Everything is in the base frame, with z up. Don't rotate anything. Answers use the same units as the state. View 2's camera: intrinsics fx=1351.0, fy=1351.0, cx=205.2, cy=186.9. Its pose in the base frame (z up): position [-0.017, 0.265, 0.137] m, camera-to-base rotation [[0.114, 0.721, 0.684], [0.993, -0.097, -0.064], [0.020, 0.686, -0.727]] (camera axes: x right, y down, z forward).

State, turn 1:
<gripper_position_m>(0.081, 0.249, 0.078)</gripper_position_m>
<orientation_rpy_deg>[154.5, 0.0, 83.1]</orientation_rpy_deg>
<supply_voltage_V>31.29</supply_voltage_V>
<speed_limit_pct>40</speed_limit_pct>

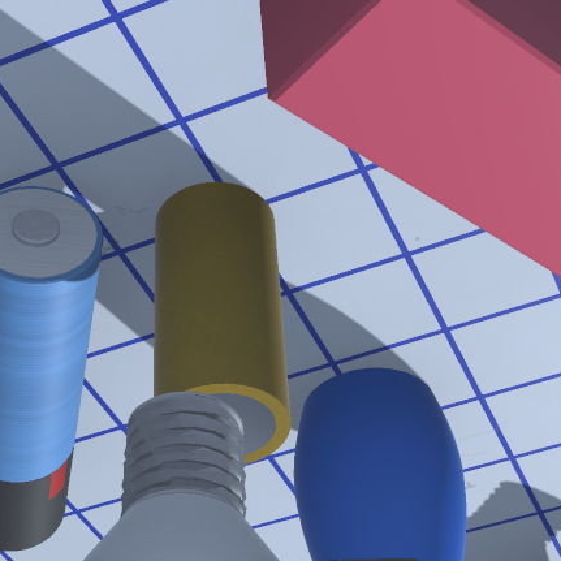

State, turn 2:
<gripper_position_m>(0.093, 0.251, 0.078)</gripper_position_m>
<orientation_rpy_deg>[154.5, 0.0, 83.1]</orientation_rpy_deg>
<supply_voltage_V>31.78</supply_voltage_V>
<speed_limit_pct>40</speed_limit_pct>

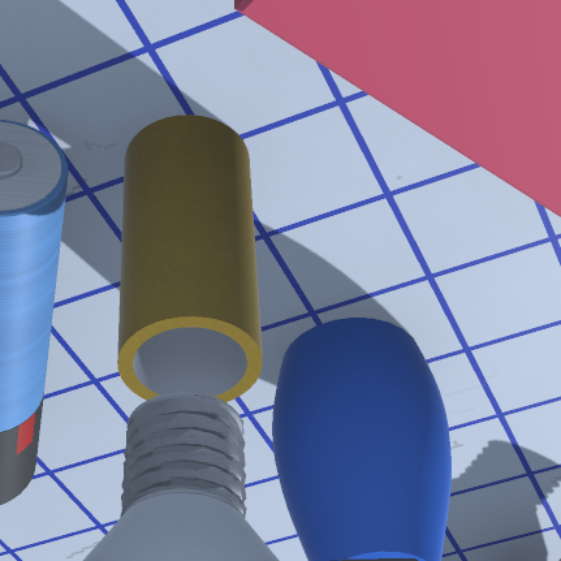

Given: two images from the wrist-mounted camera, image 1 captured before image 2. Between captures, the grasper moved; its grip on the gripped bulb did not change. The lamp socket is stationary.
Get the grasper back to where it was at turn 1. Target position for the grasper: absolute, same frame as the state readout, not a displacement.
(0.081, 0.249, 0.078)
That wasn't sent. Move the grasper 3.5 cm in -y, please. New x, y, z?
(0.093, 0.216, 0.078)
